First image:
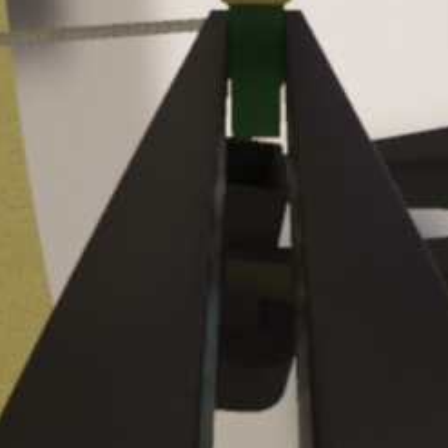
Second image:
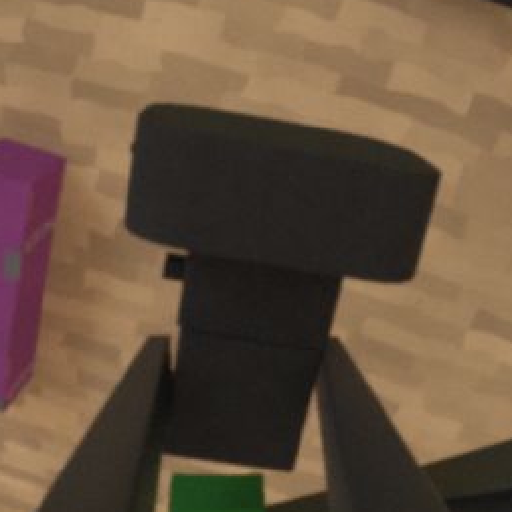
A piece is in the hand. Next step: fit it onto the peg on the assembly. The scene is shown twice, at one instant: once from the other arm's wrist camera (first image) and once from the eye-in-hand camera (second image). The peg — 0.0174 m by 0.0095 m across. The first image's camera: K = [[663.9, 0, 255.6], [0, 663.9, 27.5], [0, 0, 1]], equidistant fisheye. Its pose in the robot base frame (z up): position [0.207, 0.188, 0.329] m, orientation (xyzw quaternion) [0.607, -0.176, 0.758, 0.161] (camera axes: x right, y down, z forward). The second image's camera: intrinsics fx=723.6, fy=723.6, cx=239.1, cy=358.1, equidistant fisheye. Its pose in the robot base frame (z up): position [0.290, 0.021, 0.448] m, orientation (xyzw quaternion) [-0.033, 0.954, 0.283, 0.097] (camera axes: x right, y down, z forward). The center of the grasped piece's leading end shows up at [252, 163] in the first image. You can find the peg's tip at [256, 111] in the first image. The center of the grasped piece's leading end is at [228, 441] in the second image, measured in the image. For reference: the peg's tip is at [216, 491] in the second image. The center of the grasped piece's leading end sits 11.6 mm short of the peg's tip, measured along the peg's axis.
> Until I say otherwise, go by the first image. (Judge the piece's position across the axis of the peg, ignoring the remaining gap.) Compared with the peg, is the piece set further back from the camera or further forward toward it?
Further forward
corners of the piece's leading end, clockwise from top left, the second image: [167, 411], [288, 429], [293, 474], [160, 455]
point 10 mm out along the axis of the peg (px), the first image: [256, 151]
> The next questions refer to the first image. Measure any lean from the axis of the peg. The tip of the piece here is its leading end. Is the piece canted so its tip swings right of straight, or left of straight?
Right
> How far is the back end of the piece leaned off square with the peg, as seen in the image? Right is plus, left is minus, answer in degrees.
-8.9°
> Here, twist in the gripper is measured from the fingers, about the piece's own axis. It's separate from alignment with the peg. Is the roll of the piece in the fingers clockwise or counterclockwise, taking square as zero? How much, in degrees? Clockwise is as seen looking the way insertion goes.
counterclockwise, 0.8°
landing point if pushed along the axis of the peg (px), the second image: [228, 488]
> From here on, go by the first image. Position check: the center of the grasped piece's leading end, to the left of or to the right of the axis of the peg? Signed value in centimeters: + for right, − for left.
-0.08
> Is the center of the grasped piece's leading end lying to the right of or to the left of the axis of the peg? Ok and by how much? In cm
left, 0.08 cm
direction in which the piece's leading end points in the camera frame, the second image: [-0.17, 0.89, 0.43]
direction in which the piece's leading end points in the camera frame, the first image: [0.15, -0.94, -0.30]
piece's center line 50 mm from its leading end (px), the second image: [284, 155]
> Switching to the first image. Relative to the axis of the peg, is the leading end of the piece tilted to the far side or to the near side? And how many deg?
far side, 10.0°
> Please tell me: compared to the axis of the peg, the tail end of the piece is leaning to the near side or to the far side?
near side
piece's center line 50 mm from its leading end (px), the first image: [221, 335]
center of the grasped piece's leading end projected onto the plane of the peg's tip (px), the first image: [251, 118]
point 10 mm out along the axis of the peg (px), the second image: [215, 451]
